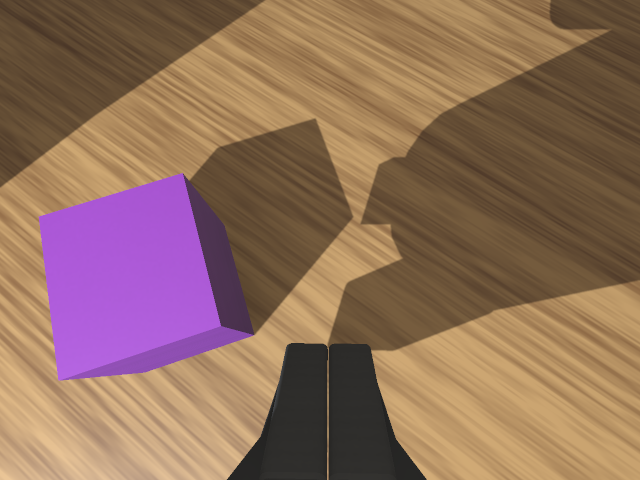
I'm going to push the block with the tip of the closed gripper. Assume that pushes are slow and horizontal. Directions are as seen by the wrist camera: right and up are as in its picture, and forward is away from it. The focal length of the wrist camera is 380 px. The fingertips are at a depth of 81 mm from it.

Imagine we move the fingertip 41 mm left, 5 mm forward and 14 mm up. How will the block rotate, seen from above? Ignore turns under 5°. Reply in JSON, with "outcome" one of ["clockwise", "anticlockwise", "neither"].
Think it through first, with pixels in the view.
The push goes from (328, 369) to (148, 301).
In the view, it goes mostly left.
The center of mass is at (161, 284). Projected to the push's height, it's at (166, 286).
The push's line passes below the center of mass.
Pushing left, below the center of mass, turns it clockwise.
Answer: {"outcome": "clockwise"}
